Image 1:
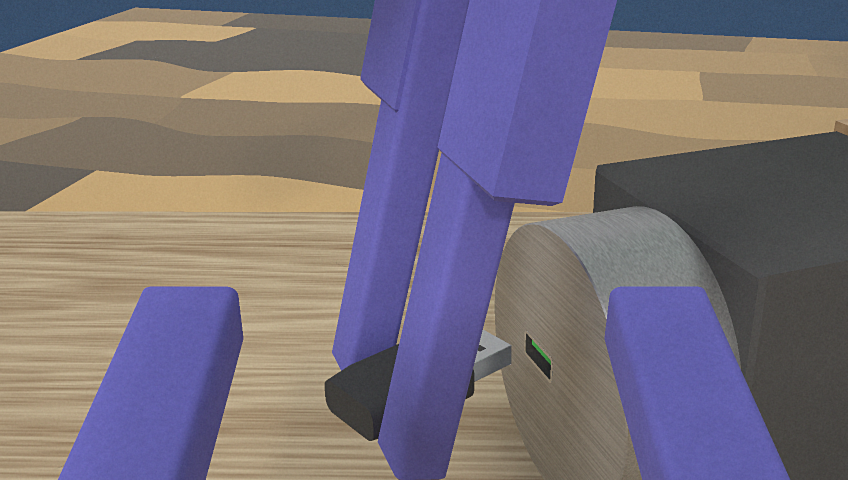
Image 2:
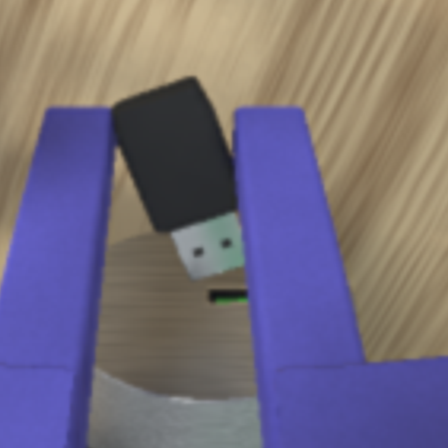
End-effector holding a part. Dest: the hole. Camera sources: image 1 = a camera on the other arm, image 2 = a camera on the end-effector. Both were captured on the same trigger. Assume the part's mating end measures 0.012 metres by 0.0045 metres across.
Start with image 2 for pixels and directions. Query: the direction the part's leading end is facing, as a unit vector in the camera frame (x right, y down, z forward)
[0.34, 0.90, 0.27]

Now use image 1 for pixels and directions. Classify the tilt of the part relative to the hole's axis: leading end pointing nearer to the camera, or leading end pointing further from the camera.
Further

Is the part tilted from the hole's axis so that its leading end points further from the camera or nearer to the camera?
Further

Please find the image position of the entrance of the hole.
(538,356)

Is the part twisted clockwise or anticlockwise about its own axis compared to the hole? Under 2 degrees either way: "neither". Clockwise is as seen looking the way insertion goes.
neither

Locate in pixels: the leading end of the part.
(491,343)

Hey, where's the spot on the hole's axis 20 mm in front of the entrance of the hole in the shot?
(451,373)

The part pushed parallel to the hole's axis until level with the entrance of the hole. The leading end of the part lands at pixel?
(548,331)

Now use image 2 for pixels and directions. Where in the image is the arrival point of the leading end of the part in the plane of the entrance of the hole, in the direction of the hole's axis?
(219,320)

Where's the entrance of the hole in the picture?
(238,295)

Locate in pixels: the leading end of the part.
(221,266)

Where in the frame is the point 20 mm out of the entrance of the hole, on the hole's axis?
(243,210)

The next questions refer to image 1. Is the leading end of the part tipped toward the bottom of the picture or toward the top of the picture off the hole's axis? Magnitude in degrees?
Up, 11.4 degrees

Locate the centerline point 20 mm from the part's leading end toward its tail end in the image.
(415,378)

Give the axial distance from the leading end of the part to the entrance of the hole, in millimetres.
12.8 mm

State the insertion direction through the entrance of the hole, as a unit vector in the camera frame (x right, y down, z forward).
[0.94, -0.15, 0.30]

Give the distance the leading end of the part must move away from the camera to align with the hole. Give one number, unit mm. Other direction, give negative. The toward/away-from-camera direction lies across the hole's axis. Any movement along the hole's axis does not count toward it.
8.3

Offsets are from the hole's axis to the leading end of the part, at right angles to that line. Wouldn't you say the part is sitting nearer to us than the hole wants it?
Yes

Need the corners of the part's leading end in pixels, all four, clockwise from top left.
(472,322), (512,344), (512,364), (472,341)

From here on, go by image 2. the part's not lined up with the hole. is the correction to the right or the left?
to the right

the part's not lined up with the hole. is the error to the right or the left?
to the left
